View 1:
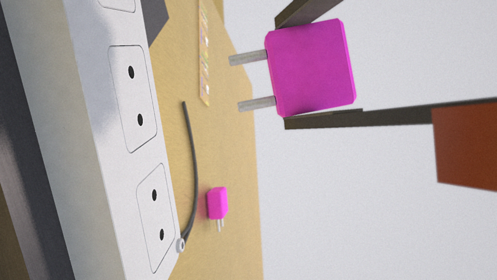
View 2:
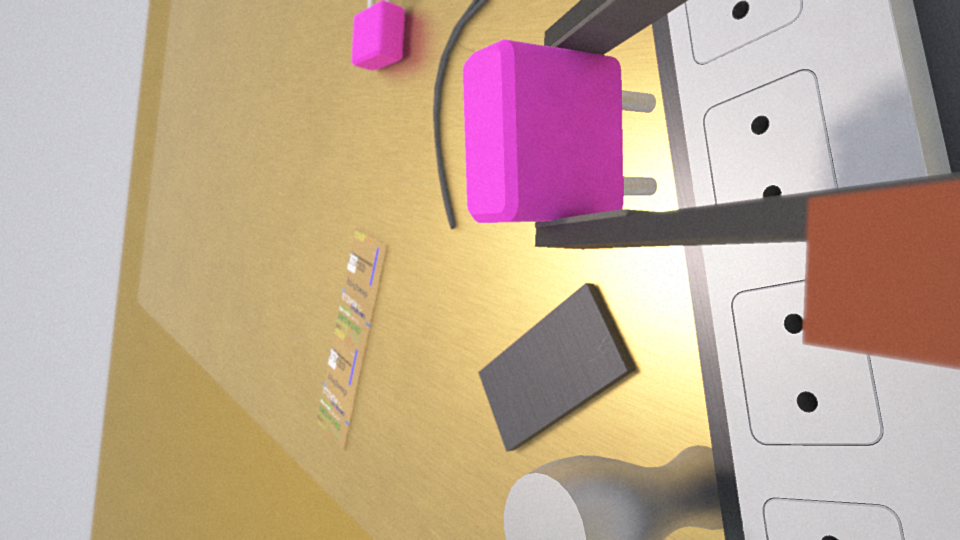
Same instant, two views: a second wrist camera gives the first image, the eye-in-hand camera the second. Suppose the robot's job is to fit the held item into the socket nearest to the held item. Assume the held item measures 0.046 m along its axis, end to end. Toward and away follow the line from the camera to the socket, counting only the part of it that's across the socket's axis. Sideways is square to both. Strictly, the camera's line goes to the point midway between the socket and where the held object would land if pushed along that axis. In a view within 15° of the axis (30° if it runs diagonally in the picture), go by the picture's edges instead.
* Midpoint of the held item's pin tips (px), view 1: [233, 84]
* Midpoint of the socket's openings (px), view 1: [135, 96]
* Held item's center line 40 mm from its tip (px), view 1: [330, 65]
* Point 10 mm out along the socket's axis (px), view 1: [159, 94]
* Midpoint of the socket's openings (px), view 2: [766, 159]
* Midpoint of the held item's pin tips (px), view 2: [651, 145]
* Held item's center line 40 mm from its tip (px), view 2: [509, 136]
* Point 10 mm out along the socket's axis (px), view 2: [746, 153]
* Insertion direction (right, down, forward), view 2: [0.76, 0.06, 0.64]
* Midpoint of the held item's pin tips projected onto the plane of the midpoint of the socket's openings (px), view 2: [737, 169]
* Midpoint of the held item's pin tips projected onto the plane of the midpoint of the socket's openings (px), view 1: [143, 92]
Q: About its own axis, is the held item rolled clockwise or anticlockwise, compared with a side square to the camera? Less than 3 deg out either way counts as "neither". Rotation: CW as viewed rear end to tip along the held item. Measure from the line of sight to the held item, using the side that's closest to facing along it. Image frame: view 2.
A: Anticlockwise
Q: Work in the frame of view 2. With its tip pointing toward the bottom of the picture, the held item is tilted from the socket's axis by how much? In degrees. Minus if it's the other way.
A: -9
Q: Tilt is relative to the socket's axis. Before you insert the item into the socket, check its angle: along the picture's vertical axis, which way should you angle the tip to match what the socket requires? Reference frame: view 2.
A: Down
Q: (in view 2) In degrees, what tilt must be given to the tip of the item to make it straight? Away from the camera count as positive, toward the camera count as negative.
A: +4°
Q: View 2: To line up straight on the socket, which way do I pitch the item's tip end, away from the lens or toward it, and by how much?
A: Away from the lens, 4°
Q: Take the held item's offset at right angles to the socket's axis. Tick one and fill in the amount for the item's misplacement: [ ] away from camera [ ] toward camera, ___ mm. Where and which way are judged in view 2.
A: Away from camera, 6.6 mm
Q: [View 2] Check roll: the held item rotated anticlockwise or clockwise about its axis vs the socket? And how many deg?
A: Clockwise, 13 deg
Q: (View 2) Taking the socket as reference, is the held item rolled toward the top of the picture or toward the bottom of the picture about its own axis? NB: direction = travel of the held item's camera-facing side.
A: Down
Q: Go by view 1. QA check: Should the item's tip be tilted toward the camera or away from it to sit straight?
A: The tip should be tilted 8° away from the camera.
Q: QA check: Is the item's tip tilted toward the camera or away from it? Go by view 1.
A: The tip is tilted 8° toward the camera.
